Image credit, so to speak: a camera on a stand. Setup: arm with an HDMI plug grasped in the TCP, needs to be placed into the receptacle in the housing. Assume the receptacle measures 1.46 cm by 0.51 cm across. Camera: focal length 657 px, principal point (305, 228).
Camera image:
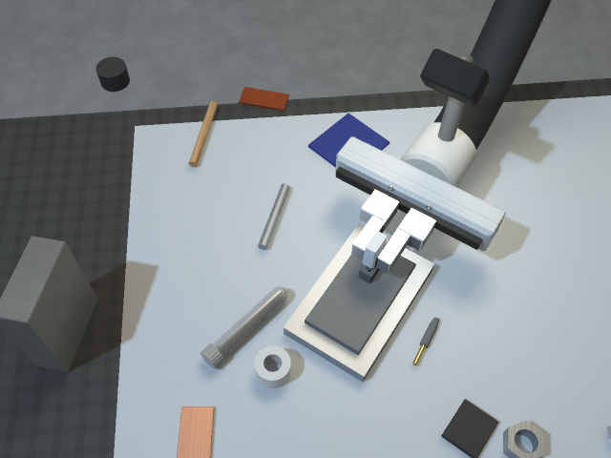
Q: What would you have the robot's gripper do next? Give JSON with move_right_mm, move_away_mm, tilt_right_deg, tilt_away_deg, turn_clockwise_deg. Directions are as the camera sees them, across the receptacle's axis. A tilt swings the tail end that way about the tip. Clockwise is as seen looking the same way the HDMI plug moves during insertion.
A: {"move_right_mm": -0.2, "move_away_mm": 0.1, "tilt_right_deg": 0, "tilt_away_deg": 0, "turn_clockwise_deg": 0}
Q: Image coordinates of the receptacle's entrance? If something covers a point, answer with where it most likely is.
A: (371, 264)
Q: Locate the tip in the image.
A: (372, 262)
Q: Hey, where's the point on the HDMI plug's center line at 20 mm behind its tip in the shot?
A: (374, 249)
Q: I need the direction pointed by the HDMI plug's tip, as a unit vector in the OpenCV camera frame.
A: [-0.01, 0.54, 0.84]
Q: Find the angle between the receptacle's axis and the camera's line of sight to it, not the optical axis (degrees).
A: 30°
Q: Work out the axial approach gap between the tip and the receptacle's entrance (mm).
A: 1.9 mm
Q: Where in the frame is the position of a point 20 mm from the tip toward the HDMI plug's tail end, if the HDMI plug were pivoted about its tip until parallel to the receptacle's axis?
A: (374, 249)
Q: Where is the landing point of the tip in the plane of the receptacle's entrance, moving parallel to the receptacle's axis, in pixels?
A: (372, 264)
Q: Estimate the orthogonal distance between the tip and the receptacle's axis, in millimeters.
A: 0.2 mm
